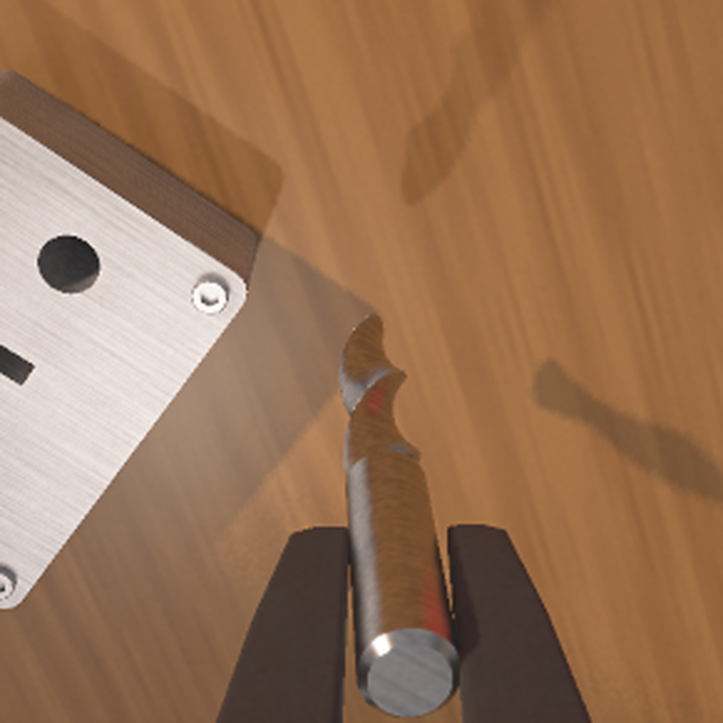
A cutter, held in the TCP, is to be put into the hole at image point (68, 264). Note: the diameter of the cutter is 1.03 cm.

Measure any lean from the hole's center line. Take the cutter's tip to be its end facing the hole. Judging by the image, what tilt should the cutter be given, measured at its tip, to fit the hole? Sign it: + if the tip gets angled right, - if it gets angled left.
2°
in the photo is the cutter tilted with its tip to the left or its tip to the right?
left
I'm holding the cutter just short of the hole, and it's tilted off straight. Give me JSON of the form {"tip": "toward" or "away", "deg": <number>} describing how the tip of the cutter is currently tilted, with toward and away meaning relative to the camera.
{"tip": "away", "deg": 2}
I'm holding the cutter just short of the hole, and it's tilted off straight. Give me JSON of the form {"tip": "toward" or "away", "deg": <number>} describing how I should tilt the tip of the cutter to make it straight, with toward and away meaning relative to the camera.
{"tip": "toward", "deg": 2}
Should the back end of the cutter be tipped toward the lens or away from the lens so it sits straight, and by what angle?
Away from the lens, 2°
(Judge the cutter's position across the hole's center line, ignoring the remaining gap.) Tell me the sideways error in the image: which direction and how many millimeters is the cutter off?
Right, 51 mm
